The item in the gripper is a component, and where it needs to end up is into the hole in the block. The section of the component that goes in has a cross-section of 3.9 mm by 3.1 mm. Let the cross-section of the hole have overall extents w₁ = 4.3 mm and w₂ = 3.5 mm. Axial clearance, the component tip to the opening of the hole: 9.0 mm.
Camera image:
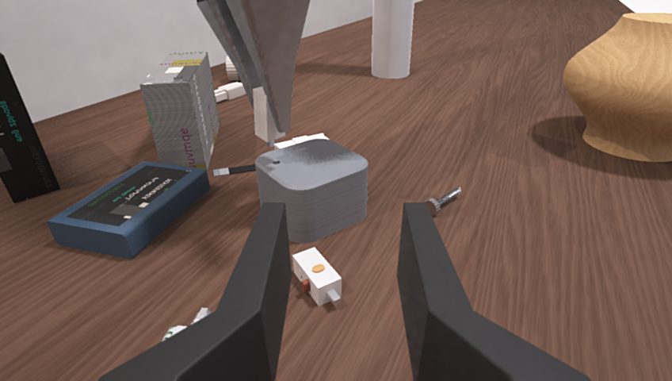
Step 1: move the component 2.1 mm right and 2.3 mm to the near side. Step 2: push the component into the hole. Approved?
No. Swing the component's upper end 4 degrees left and 8 degrees to the far side, pivoting on its leading end. Twist it 8 degrees clockwise, as seen from its upper end. Then make that move, and slide it straight in.
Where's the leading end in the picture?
[270, 145]
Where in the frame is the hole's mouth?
[276, 162]
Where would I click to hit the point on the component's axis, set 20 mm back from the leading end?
[269, 110]
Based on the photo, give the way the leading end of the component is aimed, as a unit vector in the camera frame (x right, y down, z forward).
[-0.09, 0.79, 0.61]
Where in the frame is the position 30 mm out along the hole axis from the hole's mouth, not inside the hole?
[270, 107]
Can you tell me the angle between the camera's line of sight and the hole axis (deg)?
64 degrees
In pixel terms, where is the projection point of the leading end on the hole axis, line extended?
[274, 146]
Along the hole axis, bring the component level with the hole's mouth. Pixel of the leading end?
[272, 160]
